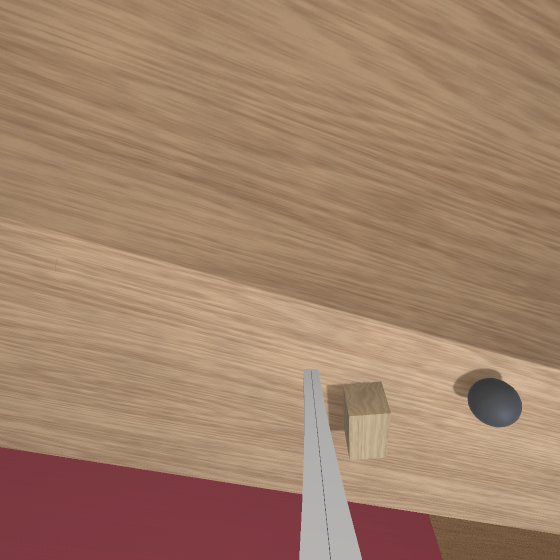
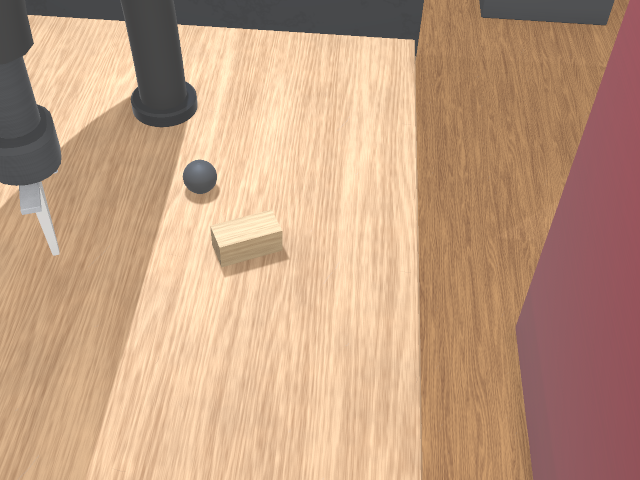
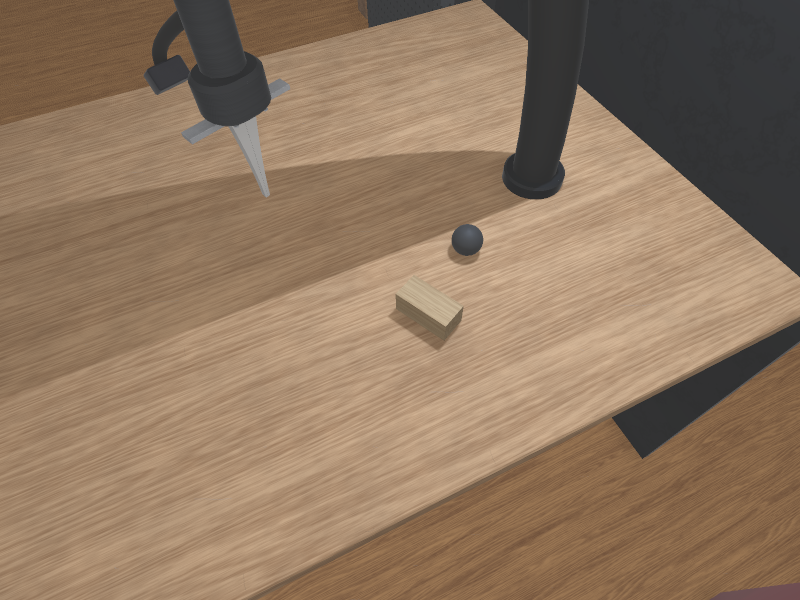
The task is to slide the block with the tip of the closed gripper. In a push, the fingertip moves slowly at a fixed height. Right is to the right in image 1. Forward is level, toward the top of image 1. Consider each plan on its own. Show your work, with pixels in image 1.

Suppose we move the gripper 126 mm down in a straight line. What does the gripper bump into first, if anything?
Path of the gripper's tip: [310, 373] to [296, 231]
Height above the table: 120 mm to -5 mm
After 121 mm, a finger hits the table at [300, 230].
Answer: The table

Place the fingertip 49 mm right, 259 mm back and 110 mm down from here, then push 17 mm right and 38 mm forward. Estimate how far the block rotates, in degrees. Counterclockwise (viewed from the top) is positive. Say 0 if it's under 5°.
Center of mass: [365, 421]
Path: [335, 449] to [354, 429]
Looking along the push, its line passes 4 mm right of the center of mass.
That leaves almost no lever to turn it.
Answer: 0

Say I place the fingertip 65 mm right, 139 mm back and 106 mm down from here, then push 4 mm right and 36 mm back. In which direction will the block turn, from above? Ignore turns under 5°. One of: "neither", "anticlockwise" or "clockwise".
Center of mass: [365, 421]
Path: [366, 382] to [365, 406]
The line of the push goes through the center of mass.
That leaves almost no lever to turn it.
Answer: neither

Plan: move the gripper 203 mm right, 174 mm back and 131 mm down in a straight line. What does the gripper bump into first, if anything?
Path of the gripper's tip: [310, 373] to [492, 383]
Height above the table: 120 mm to -11 mm
After 243 mm, a finger hits the ball at [484, 392].
Answer: The ball

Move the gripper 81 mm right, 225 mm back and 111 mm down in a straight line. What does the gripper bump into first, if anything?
Path of the gripper's tip: [310, 373] to [368, 431]
Height above the table: 120 mm to 10 mm
After 206 mm, a finger hits the block at [360, 427].
Answer: The block

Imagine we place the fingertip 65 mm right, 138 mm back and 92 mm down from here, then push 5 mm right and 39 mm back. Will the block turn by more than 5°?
Center of mass: [365, 421]
Path: [369, 394] to [368, 421]
The line of the push goes through the center of mass.
That leaves almost no lever to turn it.
Answer: No
